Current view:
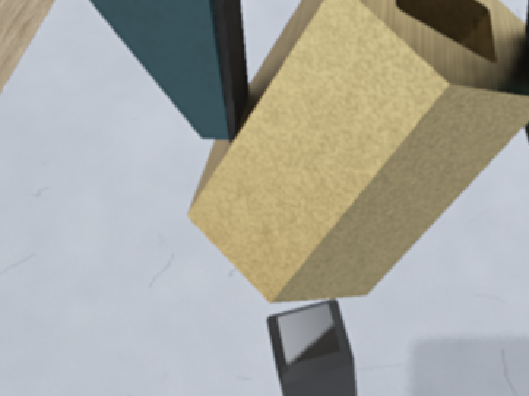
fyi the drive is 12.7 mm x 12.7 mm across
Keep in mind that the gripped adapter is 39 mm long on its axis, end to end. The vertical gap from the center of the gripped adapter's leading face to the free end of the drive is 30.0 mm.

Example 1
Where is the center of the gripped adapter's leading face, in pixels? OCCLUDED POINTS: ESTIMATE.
(287, 217)
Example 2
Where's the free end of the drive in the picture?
(308, 333)
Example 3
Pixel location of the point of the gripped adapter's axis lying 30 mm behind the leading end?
(402, 65)
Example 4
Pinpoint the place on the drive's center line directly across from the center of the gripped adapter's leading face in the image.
(289, 228)
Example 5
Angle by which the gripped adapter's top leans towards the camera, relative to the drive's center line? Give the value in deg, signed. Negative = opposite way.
0
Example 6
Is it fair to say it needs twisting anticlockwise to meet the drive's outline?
Yes
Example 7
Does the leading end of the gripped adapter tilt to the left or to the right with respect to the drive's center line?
left
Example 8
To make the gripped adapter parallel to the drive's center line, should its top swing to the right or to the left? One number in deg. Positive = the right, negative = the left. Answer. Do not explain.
-33
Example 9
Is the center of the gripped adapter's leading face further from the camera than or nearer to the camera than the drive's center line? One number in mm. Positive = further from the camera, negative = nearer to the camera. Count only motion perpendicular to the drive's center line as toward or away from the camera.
1.8
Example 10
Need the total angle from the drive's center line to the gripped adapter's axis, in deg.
33°
